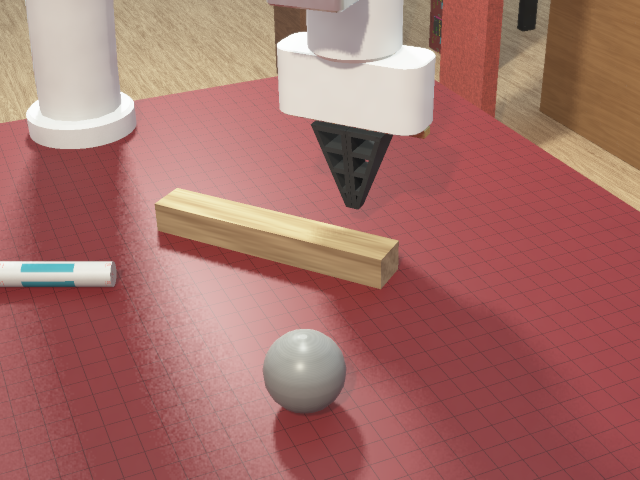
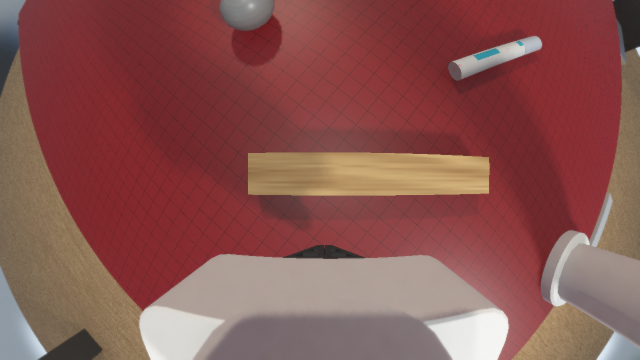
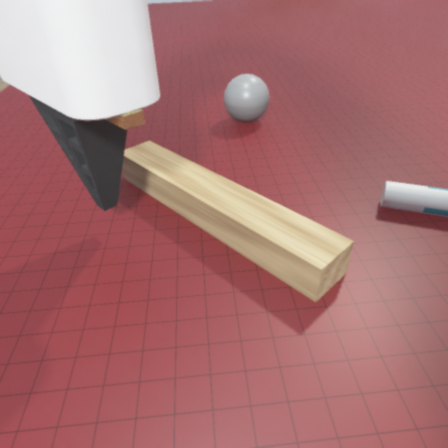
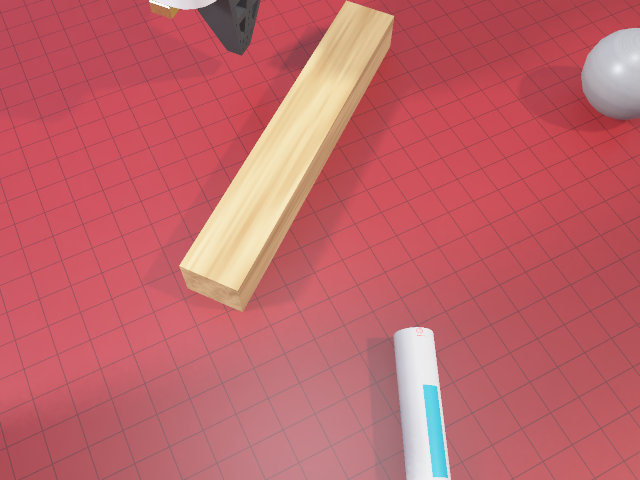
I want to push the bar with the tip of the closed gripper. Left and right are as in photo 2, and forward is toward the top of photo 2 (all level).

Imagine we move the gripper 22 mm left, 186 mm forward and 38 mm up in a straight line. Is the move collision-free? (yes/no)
yes
